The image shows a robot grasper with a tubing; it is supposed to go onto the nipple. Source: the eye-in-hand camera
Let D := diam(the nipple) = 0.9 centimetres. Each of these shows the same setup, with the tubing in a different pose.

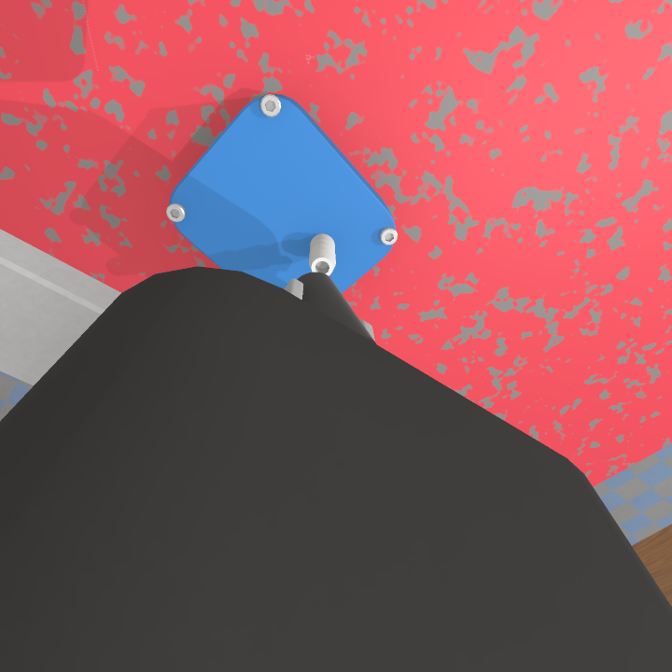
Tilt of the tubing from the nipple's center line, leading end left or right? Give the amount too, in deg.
left, 19.5°
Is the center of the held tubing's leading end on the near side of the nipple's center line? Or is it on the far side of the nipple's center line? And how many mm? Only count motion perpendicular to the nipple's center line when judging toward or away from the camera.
far side, 1 mm
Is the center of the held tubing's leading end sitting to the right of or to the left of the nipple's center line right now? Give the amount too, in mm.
left, 3 mm
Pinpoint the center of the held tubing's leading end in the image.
[311, 292]

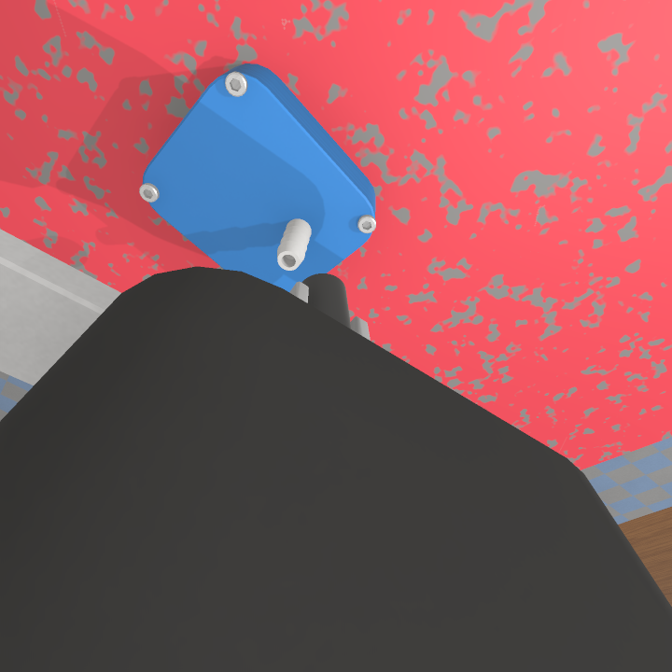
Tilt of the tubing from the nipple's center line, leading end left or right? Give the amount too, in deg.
left, 10.1°
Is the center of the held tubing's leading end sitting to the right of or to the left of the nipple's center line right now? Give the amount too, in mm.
right, 12 mm
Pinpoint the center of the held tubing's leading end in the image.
[321, 292]

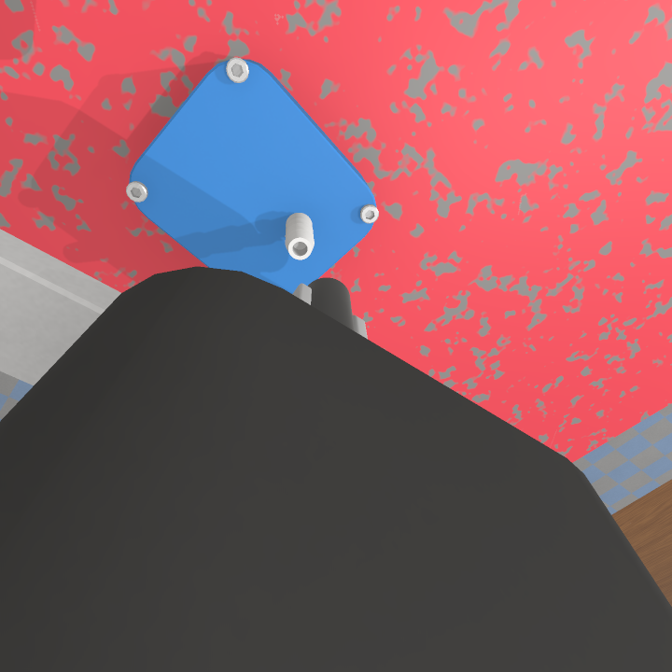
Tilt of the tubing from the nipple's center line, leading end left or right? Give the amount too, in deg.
right, 3.4°
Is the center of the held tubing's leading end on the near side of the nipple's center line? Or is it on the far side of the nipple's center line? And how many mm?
far side, 11 mm
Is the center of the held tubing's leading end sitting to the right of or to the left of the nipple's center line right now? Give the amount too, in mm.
right, 6 mm
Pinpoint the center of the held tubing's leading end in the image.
[326, 299]

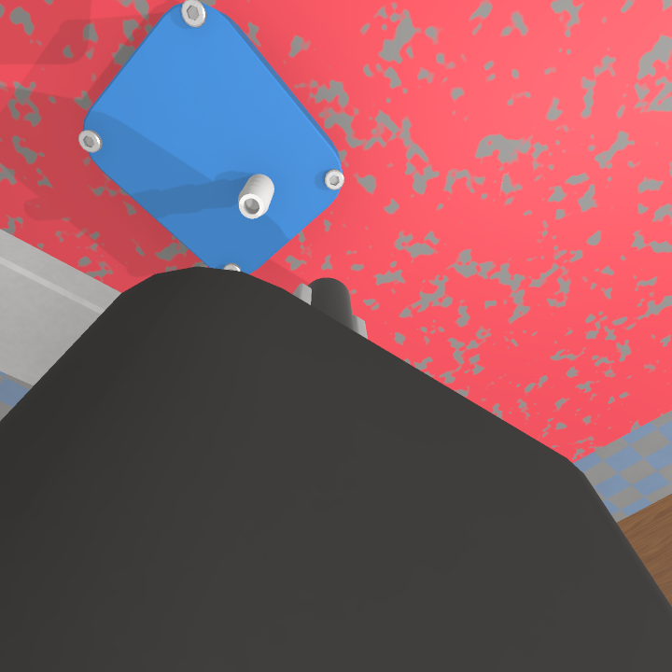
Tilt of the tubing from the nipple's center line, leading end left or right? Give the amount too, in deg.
right, 0.6°
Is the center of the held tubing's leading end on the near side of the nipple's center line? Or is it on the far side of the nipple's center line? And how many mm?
far side, 19 mm
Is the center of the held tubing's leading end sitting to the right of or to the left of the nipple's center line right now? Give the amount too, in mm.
right, 25 mm
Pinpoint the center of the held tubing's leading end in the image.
[326, 299]

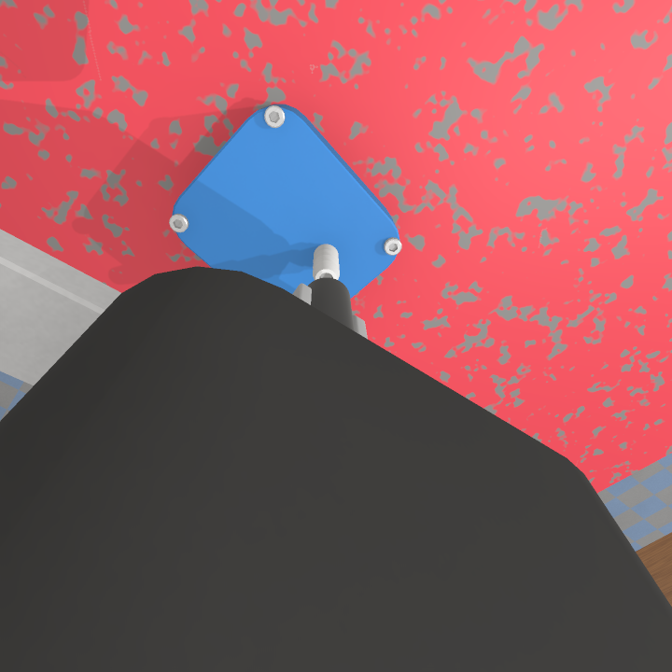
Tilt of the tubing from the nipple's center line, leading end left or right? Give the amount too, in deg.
0.0°
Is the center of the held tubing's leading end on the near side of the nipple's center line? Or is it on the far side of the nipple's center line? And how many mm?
0 mm
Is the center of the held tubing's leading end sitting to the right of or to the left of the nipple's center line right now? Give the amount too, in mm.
0 mm
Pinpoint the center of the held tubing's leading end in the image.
[326, 299]

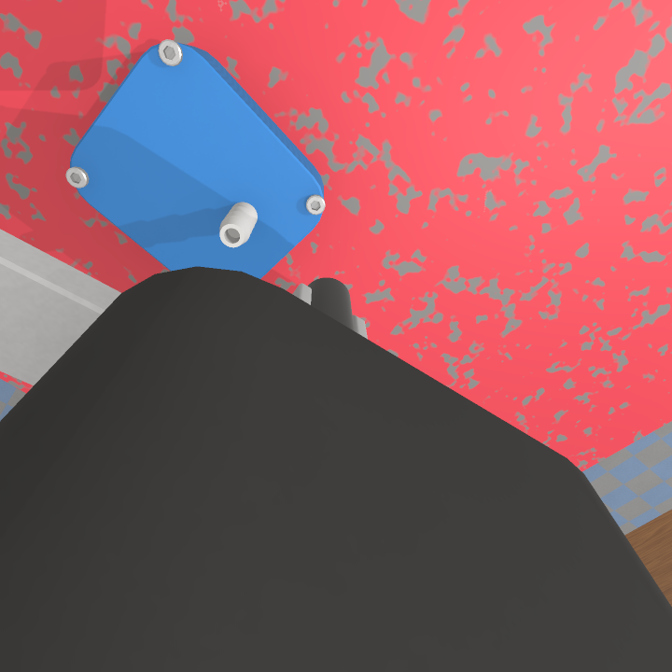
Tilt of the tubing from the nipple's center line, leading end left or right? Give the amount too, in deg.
0.0°
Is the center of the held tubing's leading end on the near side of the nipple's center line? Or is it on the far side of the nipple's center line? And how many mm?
far side, 8 mm
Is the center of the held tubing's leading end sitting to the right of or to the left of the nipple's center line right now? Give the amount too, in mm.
right, 30 mm
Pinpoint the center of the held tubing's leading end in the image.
[326, 299]
